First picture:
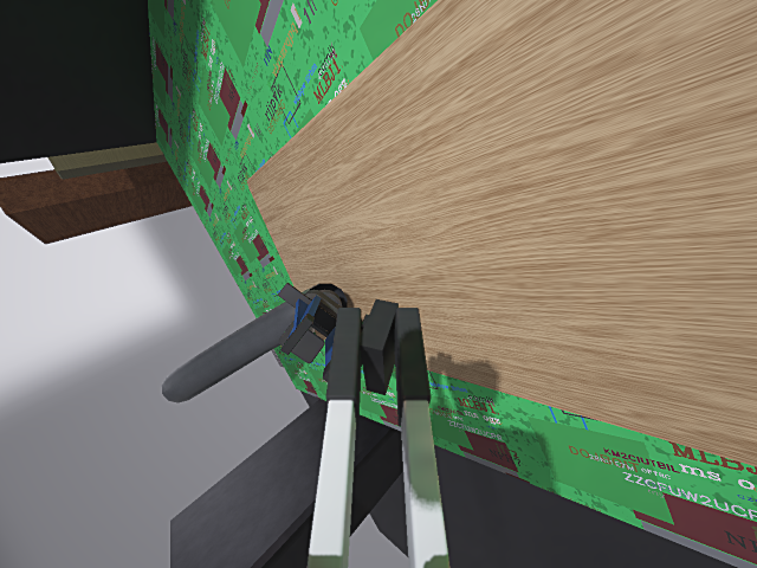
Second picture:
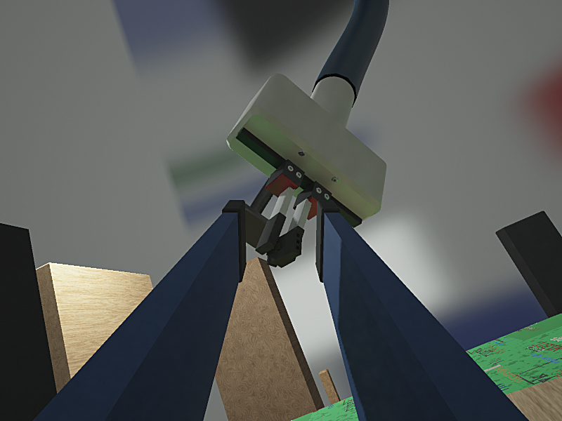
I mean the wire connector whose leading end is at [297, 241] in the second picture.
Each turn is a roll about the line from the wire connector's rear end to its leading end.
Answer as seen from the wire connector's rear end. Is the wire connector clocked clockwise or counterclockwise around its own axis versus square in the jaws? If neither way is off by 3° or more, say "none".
Clockwise
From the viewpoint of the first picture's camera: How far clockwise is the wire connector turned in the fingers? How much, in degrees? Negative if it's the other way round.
17
